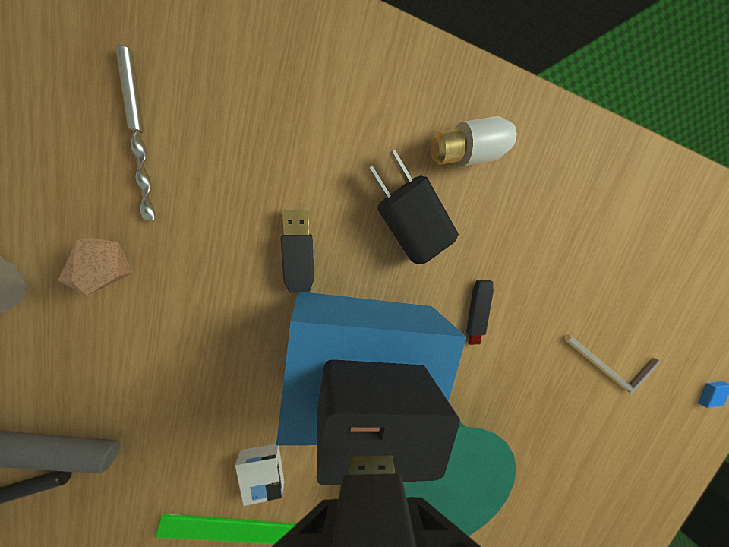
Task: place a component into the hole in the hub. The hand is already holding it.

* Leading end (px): (371, 463)
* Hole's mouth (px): (365, 433)
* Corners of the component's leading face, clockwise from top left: (350, 456), (392, 455), (392, 471), (350, 472)
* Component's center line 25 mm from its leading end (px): (373, 541)
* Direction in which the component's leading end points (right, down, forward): [0.00, 0.11, 0.99]
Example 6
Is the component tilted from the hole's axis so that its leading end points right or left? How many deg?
Right, 6 degrees
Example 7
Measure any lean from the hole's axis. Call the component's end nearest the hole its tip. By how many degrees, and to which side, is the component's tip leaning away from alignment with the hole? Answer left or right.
6 degrees, right
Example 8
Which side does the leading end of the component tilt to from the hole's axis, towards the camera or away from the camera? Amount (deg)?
Away, 22 degrees
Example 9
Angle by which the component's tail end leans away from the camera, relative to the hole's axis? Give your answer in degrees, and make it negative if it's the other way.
-22
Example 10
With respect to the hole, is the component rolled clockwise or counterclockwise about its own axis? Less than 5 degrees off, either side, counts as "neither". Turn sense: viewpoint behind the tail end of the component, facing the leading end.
Counterclockwise
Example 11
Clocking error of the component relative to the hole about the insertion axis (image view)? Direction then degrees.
CCW 9 deg
